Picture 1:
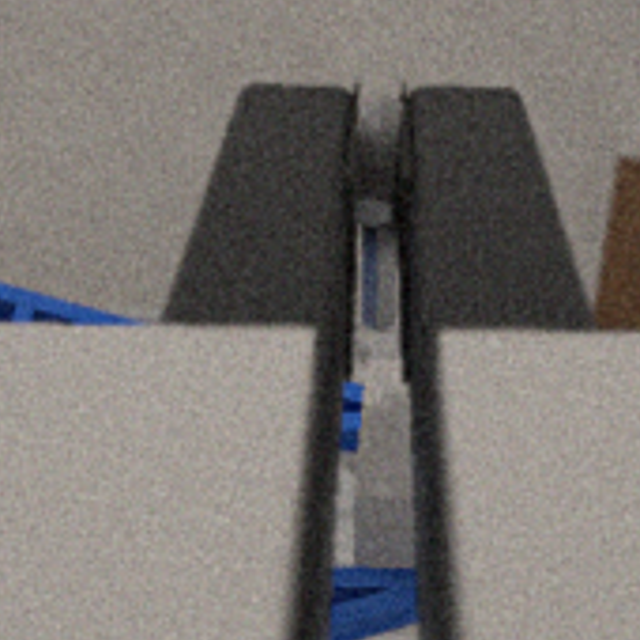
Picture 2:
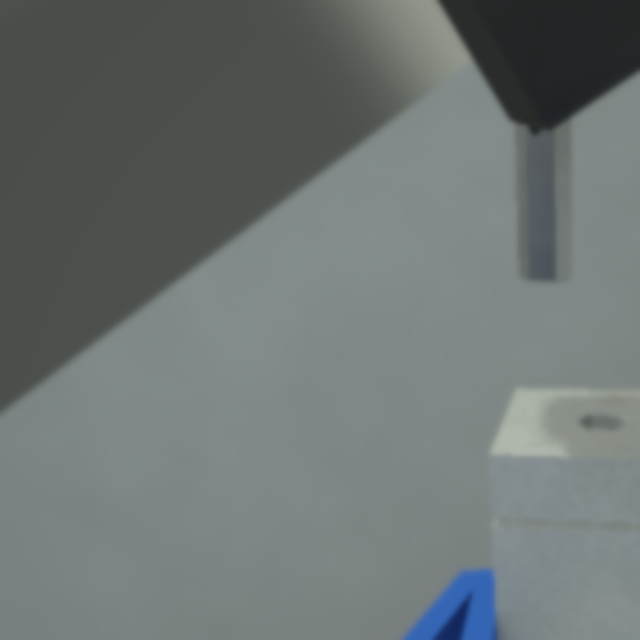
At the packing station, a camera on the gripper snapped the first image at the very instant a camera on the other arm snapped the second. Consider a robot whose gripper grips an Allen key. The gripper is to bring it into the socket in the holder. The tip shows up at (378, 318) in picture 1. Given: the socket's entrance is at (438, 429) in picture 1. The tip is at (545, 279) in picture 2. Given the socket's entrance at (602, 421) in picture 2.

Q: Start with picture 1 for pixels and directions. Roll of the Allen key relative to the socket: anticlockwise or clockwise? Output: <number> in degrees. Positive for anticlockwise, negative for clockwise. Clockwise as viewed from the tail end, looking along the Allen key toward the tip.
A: -1
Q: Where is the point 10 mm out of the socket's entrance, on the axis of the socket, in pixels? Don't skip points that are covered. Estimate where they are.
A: (441, 380)
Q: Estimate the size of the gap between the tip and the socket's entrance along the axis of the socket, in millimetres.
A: 15
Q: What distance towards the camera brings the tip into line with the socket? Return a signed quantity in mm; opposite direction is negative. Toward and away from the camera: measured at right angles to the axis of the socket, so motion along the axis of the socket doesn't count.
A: 5
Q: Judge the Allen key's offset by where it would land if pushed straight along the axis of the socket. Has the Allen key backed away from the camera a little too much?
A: Yes
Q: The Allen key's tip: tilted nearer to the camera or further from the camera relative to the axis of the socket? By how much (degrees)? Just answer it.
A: 0°
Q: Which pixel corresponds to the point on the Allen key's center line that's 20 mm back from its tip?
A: (380, 201)
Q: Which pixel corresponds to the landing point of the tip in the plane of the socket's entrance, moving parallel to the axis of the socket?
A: (377, 392)
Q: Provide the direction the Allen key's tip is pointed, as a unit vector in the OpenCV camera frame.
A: [0.02, 0.67, 0.74]
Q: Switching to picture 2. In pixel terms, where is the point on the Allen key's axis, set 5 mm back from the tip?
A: (544, 215)
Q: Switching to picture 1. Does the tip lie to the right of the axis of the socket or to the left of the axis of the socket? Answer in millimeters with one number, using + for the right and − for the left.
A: -7
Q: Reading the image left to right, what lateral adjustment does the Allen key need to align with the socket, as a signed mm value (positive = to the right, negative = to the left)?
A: +7 mm
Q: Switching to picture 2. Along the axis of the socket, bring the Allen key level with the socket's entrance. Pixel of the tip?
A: (547, 448)
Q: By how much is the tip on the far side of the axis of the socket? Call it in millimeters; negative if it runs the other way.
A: -7
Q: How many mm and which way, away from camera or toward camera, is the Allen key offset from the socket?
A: 7 mm toward the camera.
